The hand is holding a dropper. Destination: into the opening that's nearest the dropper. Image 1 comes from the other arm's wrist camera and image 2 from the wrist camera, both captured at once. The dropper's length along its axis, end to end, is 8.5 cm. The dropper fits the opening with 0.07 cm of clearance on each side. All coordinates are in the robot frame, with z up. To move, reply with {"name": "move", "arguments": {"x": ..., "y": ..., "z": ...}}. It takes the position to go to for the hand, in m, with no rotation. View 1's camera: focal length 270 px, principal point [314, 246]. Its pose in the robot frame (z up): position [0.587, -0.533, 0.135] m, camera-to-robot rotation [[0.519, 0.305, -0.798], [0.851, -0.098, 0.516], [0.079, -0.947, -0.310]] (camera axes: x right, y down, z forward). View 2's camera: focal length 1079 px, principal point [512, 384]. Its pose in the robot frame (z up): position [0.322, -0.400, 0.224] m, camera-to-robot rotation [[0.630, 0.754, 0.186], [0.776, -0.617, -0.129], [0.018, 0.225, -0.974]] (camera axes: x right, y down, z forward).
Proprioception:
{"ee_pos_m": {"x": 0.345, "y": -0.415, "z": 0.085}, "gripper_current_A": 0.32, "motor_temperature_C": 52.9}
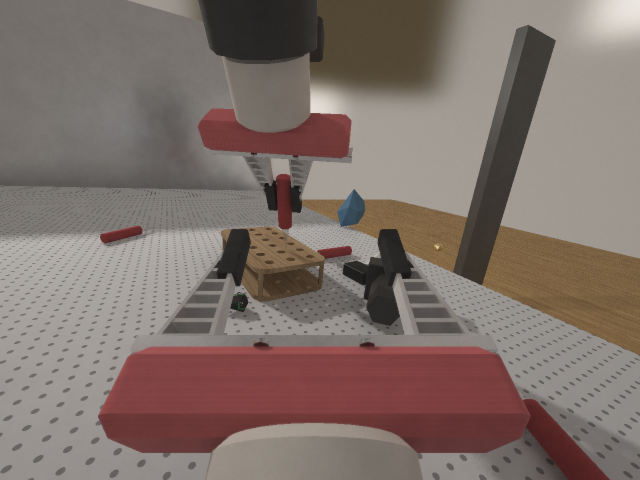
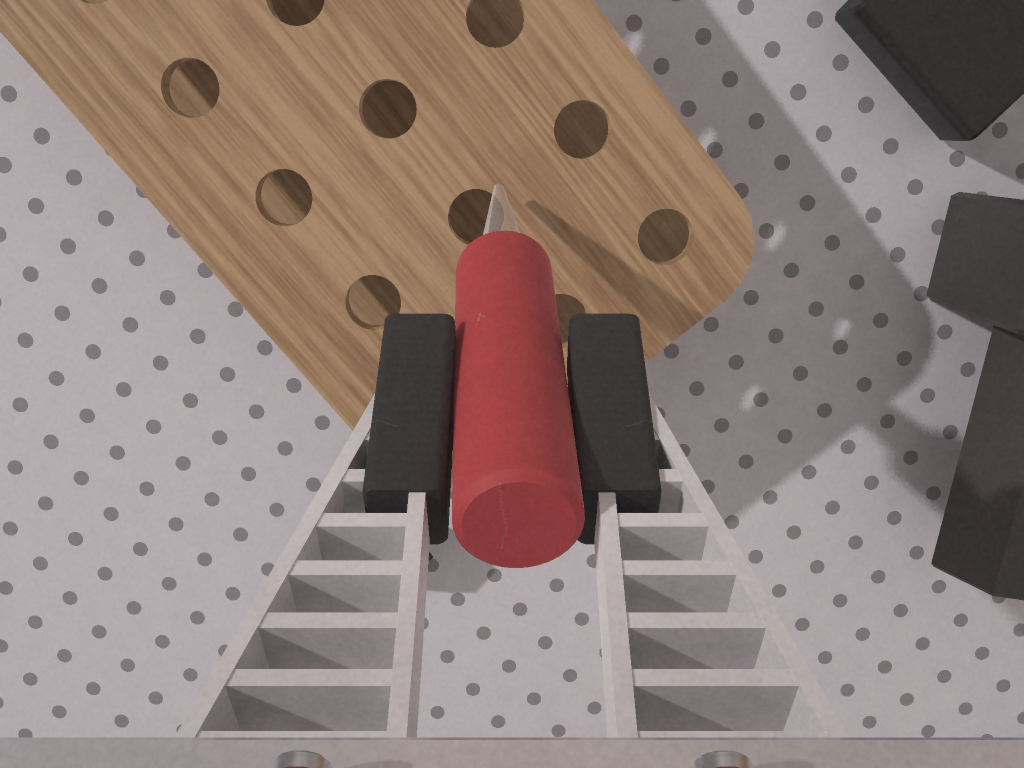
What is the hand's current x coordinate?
0.345 m
